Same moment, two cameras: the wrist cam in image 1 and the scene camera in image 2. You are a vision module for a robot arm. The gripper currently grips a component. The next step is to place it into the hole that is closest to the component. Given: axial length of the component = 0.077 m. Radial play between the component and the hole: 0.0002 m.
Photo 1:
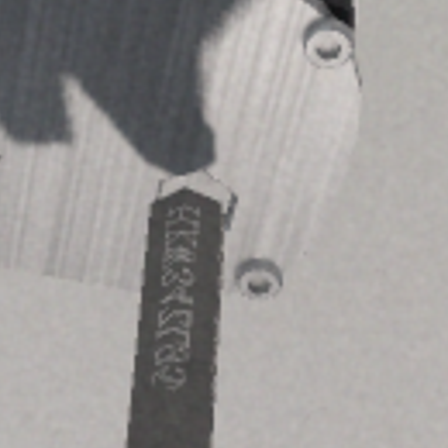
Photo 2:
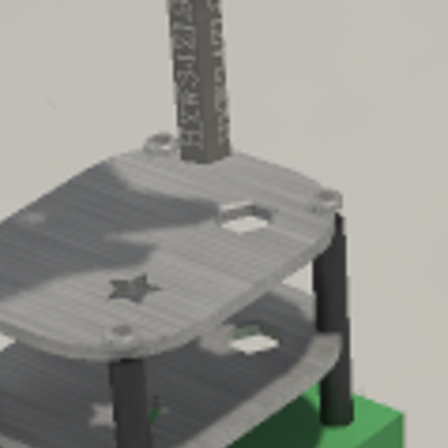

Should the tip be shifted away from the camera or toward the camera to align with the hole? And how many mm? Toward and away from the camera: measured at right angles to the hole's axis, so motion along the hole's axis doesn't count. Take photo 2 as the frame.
Toward, 2.7 mm
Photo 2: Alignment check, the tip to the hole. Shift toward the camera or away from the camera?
Toward
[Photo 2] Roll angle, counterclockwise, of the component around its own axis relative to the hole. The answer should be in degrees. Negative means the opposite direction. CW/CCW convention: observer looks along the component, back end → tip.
15
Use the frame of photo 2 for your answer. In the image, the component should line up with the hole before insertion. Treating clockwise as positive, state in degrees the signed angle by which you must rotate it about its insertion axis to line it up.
+15°
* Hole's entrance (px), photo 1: [194, 205]
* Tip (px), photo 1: [187, 219]
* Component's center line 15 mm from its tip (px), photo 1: [179, 322]
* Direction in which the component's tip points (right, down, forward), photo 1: [-0.01, -0.75, 0.67]
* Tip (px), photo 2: [205, 151]
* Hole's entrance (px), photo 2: [245, 216]
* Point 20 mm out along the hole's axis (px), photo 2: [236, 84]
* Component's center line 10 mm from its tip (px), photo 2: [200, 85]
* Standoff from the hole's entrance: 9.0 mm
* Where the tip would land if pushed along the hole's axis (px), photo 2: [209, 209]
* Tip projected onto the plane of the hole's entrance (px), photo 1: [192, 161]
